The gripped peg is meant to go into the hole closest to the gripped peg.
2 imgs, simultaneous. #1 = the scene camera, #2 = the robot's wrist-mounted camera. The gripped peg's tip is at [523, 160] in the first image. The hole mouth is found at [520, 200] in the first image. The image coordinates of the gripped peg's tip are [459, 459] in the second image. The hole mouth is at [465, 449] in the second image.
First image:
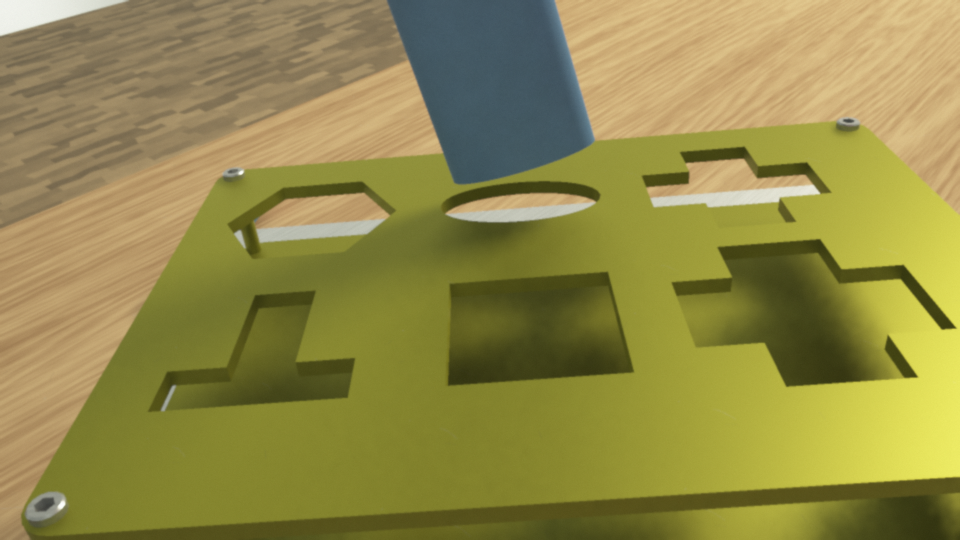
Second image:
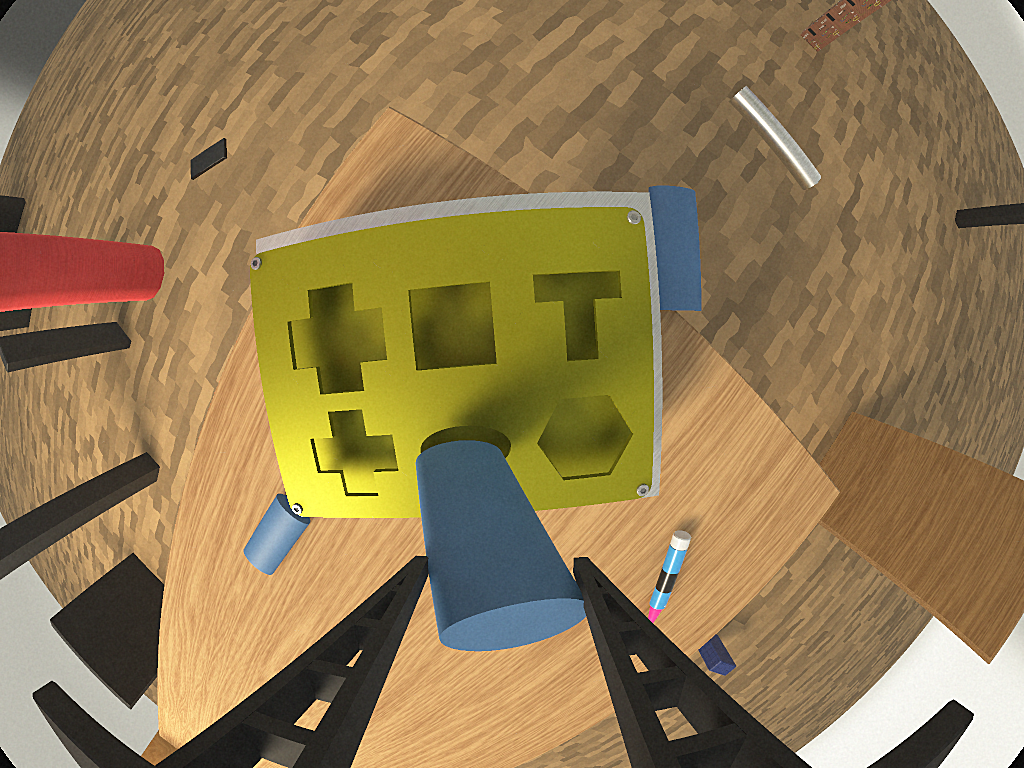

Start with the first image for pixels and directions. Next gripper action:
Swing the gripped peg's tail end 14° to the right and 7° nearer to the camera, pivoting on its tip. Turn it 5° anticlockwise, as seen from its tail end. Then push it straight in.
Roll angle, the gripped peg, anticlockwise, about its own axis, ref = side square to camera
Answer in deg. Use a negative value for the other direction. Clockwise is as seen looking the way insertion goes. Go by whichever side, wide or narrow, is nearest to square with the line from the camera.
-8
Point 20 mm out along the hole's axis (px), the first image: [515, 135]
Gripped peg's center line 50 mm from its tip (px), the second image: [480, 523]
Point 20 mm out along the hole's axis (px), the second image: [460, 464]
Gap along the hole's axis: 12 mm
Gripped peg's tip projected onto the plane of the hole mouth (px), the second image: [462, 450]
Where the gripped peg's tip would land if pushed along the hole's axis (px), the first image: [525, 198]
